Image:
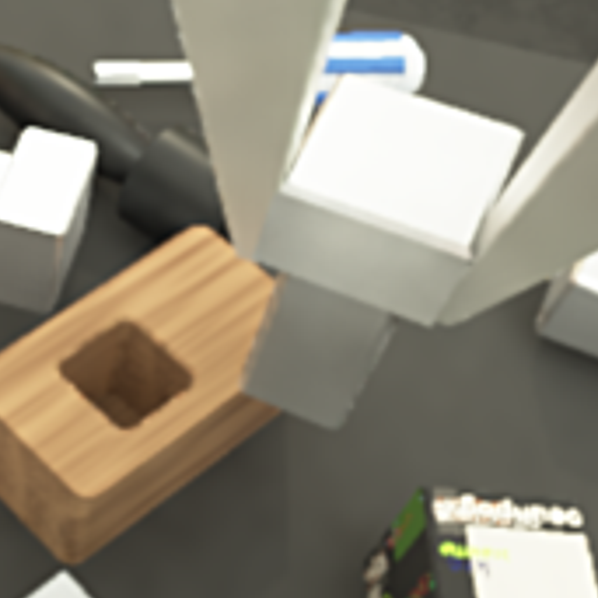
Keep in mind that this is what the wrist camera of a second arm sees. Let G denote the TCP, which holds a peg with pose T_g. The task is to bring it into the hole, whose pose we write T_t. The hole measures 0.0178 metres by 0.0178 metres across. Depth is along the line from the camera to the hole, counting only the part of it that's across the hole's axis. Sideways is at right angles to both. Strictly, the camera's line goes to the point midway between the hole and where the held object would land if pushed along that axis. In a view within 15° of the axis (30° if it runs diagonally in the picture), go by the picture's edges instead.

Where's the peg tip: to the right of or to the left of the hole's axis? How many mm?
27.4 mm right
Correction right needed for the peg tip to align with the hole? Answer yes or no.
no
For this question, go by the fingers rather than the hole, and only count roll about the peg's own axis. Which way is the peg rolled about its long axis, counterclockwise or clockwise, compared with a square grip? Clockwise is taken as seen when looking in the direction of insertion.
clockwise
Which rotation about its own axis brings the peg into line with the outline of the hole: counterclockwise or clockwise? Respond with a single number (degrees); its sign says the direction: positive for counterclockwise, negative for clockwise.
-22.1
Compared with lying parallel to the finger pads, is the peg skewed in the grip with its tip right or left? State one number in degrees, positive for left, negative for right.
0.0
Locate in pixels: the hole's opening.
(126, 371)
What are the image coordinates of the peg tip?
(302, 375)
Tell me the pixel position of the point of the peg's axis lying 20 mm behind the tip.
(337, 298)
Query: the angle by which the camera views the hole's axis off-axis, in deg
36.8
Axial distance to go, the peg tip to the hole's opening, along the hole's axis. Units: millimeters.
5.2 mm
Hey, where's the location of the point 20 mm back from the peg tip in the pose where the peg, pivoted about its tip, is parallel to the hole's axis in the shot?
(339, 298)
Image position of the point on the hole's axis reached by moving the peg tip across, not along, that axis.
(130, 353)
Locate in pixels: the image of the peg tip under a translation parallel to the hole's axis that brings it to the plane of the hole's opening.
(293, 393)
